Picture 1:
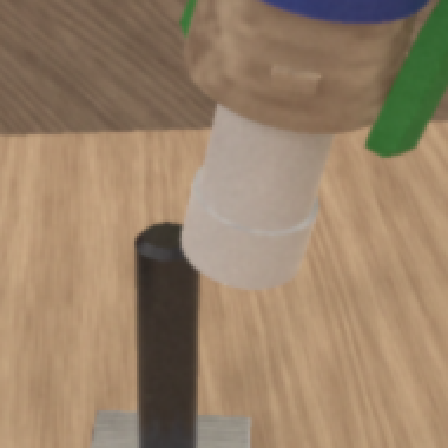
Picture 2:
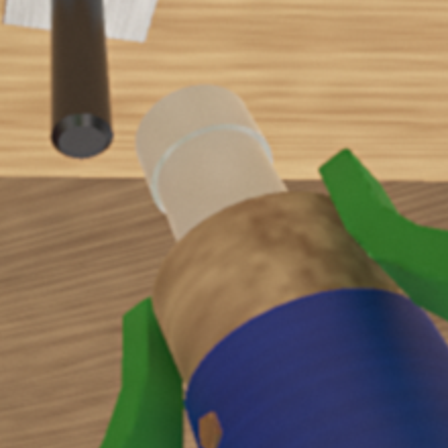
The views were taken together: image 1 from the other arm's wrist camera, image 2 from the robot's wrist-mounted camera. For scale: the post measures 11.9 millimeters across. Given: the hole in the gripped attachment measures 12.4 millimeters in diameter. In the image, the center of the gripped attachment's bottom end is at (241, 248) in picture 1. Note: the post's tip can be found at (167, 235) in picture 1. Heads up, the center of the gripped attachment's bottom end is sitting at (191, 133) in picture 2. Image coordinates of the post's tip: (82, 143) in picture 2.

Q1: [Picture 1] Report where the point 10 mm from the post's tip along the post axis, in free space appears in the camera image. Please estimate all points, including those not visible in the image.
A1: (167, 185)
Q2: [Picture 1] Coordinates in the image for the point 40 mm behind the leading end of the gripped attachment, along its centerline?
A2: (299, 34)
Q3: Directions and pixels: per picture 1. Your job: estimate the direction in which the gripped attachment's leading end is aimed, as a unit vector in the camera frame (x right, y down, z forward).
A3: [-0.16, 0.74, 0.66]
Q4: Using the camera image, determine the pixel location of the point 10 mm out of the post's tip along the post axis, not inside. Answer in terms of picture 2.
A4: (83, 183)
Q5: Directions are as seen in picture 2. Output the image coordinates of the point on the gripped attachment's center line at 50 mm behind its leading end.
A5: (304, 368)
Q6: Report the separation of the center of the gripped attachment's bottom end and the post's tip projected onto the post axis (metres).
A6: 0.008 m
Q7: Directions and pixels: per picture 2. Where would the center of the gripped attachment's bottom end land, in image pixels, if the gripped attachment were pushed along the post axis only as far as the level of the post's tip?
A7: (186, 101)
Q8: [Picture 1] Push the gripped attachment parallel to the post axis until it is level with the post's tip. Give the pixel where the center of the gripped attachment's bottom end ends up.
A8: (239, 290)
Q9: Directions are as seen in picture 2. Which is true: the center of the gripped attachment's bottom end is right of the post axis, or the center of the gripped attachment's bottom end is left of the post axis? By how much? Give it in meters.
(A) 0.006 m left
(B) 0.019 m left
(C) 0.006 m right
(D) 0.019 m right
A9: D
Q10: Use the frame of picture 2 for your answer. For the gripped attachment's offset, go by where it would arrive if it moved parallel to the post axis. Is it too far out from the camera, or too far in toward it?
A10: Too far in toward the camera, 8 mm.
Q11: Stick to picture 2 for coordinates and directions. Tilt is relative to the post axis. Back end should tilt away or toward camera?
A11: away
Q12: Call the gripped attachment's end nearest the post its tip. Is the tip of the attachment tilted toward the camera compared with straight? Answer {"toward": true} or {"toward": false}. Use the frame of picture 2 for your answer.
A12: {"toward": false}
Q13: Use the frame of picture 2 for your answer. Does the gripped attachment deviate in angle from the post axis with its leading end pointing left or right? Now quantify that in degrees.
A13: Left, 10°
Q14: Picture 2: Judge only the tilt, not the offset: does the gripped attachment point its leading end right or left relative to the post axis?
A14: Left
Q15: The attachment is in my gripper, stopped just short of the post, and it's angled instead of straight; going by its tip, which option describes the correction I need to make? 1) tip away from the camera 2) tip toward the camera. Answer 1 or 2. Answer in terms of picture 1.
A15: 2
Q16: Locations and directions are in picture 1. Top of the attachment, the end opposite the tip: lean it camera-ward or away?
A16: Away
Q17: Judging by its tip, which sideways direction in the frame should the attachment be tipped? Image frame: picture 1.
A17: Right
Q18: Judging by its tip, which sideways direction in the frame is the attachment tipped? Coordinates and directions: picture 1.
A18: Left
